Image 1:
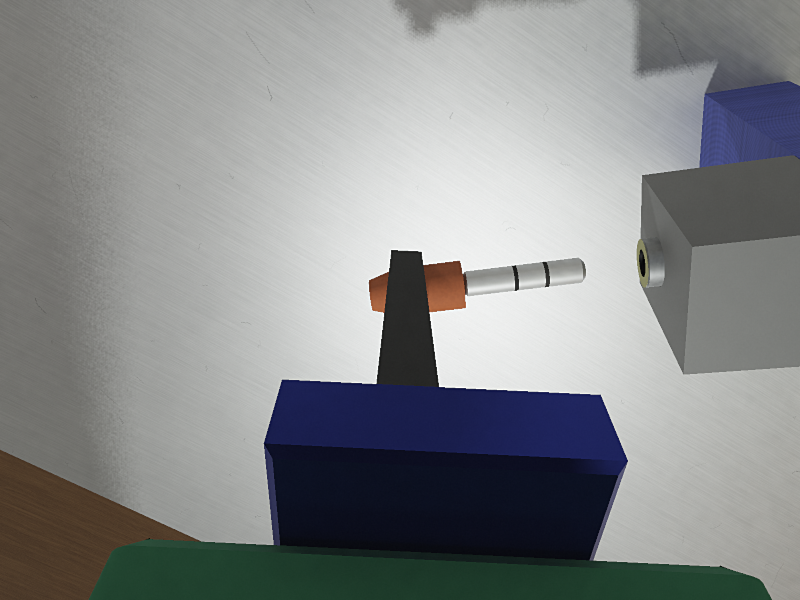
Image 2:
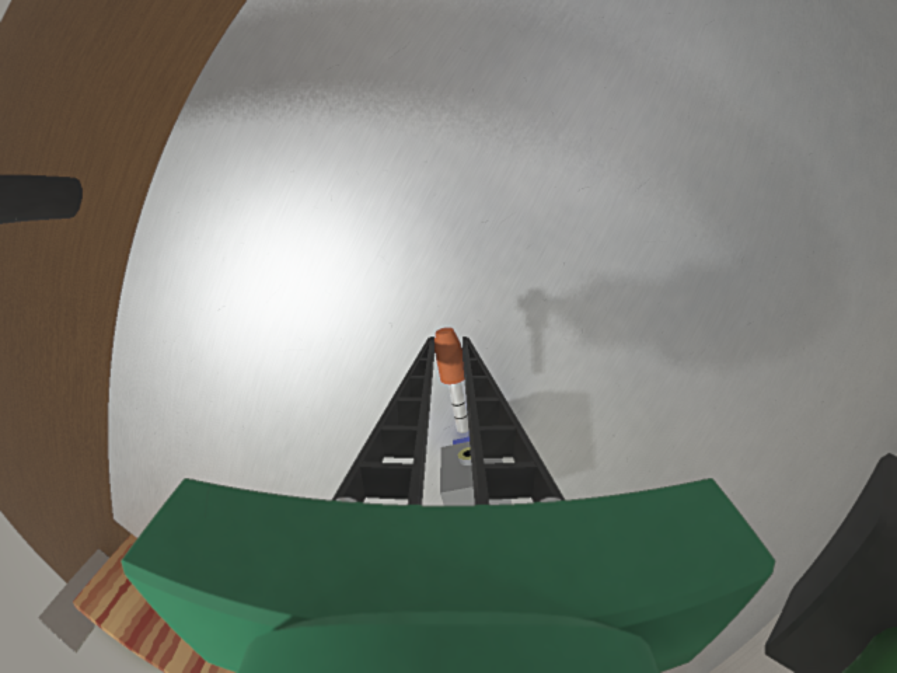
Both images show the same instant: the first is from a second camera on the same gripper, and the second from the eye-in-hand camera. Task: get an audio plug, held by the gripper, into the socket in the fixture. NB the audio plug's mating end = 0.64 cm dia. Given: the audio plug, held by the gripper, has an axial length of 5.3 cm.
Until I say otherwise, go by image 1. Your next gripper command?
Tilt the audio plug's tail end 8° away from the camera, pivoting on its tip. Then guide it straight in.
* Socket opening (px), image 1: [642, 263]
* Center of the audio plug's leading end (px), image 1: [583, 269]
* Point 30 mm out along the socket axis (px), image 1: [517, 276]
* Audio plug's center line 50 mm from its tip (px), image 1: [383, 293]
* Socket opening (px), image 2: [469, 453]
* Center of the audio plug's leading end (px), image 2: [463, 430]
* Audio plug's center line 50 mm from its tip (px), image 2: [445, 337]
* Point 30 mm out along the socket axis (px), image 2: [456, 401]
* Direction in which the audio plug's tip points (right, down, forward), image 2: [0.17, 0.92, 0.36]
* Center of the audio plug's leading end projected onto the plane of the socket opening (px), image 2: [469, 453]
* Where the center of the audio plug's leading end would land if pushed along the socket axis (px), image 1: [642, 263]
